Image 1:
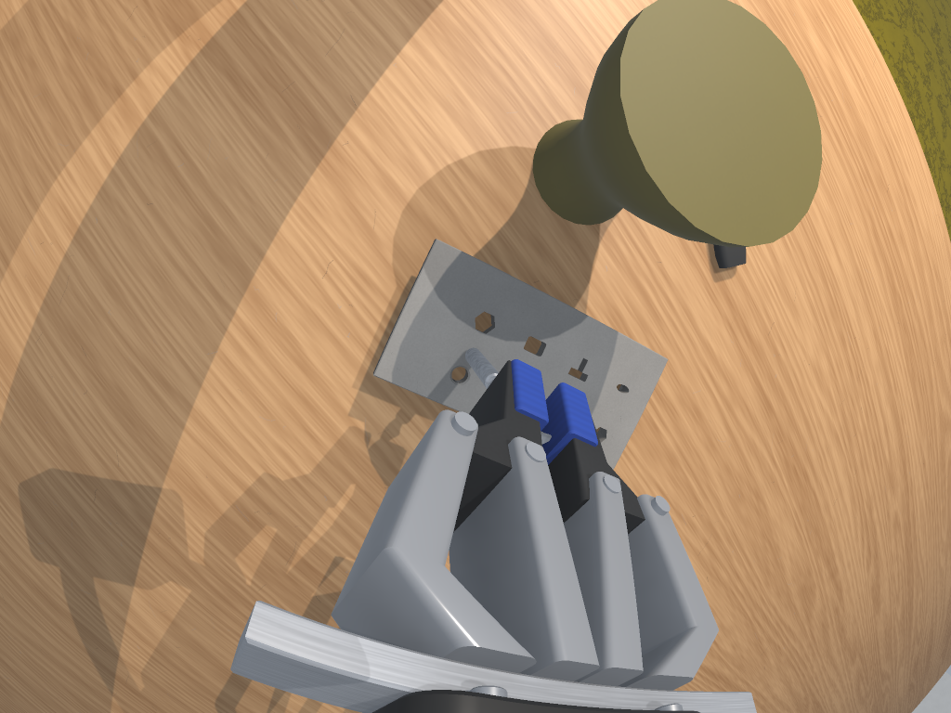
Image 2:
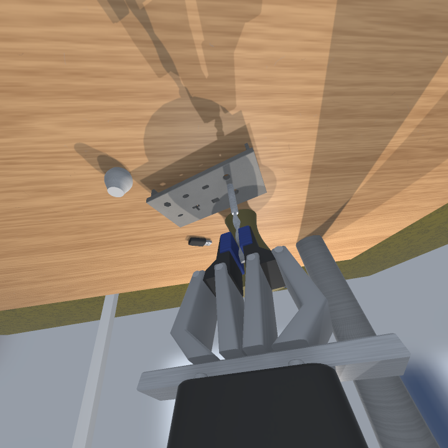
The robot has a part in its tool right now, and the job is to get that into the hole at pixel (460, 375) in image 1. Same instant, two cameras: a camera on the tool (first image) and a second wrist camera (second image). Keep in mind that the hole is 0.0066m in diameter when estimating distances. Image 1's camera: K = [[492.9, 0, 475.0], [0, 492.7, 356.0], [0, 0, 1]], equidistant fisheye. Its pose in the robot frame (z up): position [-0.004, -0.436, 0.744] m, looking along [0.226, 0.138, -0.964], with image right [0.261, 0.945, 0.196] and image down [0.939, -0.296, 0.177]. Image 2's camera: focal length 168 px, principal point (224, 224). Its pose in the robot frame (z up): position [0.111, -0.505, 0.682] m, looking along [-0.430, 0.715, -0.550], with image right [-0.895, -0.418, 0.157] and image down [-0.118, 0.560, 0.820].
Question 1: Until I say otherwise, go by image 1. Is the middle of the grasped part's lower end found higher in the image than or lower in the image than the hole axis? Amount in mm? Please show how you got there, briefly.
Leading end at (472, 355), hole at (460, 375)
Gap along the axis ≈ 1.8 mm
Pushed straight in, it lands at (471, 354)
Its miss has a component of 20.5 px toward the top of the picture
Scale that way ≈ 2.51 px/mm
Offset = 20.5 / 2.51 = 8.2 mm
Answer: 8.2 mm higher
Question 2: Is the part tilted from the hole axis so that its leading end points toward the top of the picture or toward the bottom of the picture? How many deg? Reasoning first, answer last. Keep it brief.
Leading end at (472, 355)
30 mm back along its center line: (490, 377)
If it were straight, that would be at (490, 371)
The difference has a component of 6.3 px toward the bottom of the picture
At about 2.97 px/mm, that's 6.3 / 2.97 = 2.1 mm
Its back end leans asin(2.1 / 30) = 4° that way, so its leading end points toward the top of the picture
Answer: 4 degrees up
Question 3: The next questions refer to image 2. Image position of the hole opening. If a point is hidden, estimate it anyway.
(226, 177)
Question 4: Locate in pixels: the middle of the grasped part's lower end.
(229, 185)
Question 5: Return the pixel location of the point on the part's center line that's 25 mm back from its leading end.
(233, 203)
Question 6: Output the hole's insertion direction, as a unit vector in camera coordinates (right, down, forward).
[-0.16, -0.82, 0.55]
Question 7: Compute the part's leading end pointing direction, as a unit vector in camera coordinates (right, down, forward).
[-0.10, -0.80, 0.59]
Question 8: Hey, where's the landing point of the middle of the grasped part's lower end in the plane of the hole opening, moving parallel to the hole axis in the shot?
(229, 184)
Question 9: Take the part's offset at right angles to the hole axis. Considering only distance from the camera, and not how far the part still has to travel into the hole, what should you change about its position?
Move it closer to the camera
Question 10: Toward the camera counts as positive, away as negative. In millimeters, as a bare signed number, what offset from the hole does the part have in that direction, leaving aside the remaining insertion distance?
-9.3
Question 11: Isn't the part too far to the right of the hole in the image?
Yes
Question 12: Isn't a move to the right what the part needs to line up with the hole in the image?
No
